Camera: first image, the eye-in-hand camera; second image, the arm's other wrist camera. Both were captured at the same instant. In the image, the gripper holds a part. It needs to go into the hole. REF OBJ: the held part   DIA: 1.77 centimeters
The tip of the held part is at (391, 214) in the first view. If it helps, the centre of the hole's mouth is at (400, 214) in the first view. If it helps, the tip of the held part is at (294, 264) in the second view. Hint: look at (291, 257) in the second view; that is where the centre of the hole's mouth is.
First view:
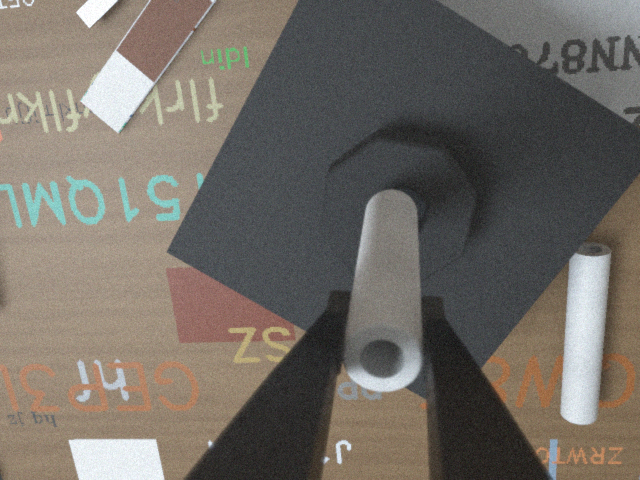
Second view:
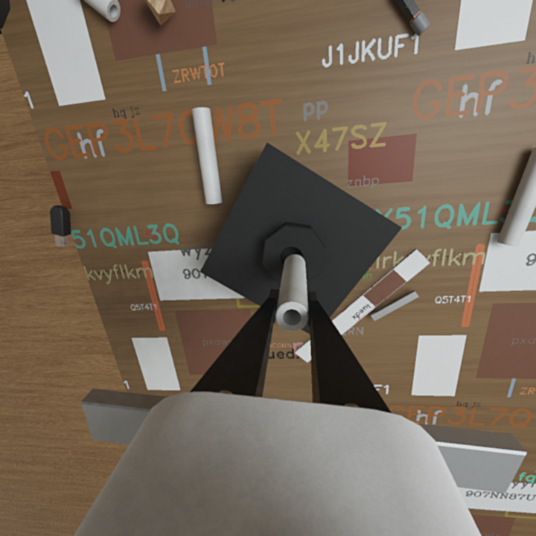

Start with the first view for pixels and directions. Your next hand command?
Move the part 3.1 mm right and 2.9 mm away from the camera. Then push it straight in.
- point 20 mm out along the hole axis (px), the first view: (399, 233)
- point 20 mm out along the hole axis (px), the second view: (290, 265)
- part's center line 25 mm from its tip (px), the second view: (294, 274)
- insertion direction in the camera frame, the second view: [0.11, -0.35, 0.93]
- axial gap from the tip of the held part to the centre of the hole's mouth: 8.5 mm
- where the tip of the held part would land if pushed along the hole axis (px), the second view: (294, 261)
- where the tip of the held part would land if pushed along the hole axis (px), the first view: (391, 206)
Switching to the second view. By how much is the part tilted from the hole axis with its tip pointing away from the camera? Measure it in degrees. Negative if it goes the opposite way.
1.8
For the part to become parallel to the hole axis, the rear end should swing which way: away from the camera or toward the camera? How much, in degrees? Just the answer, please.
1.8 deg away
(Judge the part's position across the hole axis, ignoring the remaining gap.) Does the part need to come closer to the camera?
Yes.
